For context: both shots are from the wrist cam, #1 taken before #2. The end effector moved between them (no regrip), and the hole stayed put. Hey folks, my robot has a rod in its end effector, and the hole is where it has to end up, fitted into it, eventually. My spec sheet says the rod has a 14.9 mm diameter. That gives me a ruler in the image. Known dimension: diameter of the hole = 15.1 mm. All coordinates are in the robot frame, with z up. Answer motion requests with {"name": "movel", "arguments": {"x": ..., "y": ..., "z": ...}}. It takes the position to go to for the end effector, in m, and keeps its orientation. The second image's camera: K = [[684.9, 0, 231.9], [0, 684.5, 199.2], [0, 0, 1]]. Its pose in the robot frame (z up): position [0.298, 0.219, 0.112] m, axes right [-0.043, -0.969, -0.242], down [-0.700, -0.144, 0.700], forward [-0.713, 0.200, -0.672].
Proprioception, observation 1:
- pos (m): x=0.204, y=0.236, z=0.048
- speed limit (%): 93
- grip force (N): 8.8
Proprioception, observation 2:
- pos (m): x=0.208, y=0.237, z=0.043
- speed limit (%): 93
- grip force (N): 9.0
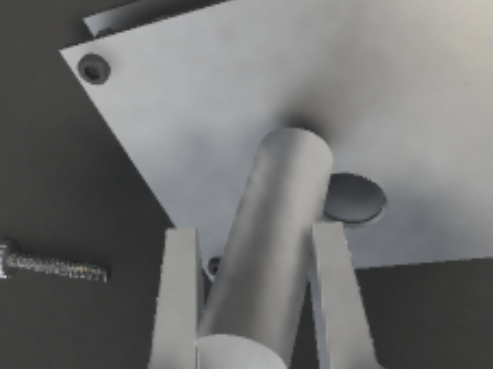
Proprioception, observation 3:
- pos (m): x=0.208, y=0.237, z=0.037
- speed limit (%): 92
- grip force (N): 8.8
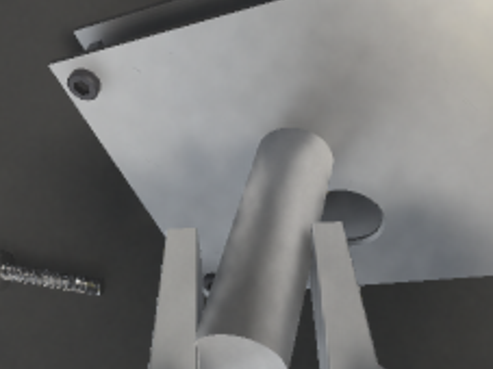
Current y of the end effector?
0.237 m
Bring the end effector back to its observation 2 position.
{"name": "movel", "arguments": {"x": 0.208, "y": 0.237, "z": 0.043}}
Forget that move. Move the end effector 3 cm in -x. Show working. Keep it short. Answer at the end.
Now at x=0.208, y=0.237, z=0.037
Move by x=-0.030, y=0.000, z=0.000
x: 0.208 - 0.030 = 0.178
y: 0.237 + 0.000 = 0.237
z: 0.037 + 0.000 = 0.037
So: {"name": "movel", "arguments": {"x": 0.178, "y": 0.237, "z": 0.037}}
